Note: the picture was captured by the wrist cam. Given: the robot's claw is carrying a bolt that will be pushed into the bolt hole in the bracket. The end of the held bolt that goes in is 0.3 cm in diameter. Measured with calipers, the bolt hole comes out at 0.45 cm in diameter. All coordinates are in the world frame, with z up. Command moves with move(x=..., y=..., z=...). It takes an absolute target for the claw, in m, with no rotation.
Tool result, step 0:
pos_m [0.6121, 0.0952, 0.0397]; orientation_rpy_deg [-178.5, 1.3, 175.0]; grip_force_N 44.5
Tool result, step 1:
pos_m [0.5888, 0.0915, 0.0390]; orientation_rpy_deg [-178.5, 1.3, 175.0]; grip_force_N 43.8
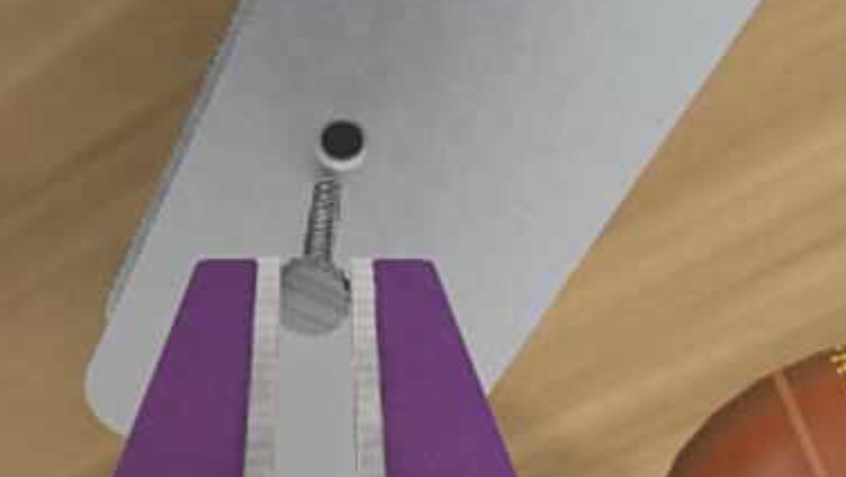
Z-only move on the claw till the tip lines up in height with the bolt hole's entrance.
move(x=0.5888, y=0.0915, z=0.0376)
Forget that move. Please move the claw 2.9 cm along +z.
move(x=0.5888, y=0.0915, z=0.0680)
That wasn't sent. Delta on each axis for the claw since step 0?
[-0.0233, -0.0037, -0.0007]
